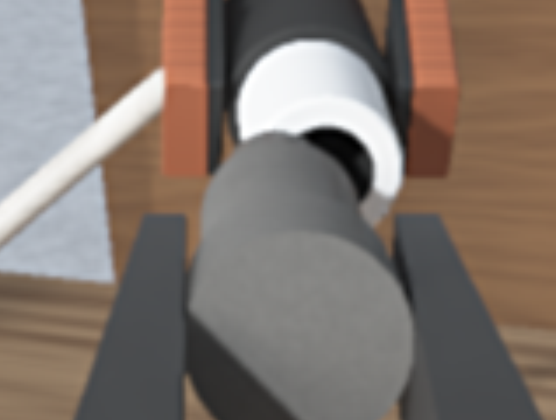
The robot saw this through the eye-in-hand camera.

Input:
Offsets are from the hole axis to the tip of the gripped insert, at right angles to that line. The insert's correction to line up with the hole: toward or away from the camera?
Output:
Away

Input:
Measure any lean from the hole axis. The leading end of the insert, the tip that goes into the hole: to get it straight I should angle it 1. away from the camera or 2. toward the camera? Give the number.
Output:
2

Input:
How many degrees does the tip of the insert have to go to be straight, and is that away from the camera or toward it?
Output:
8°, toward the camera

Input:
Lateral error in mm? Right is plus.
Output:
-4.8 mm
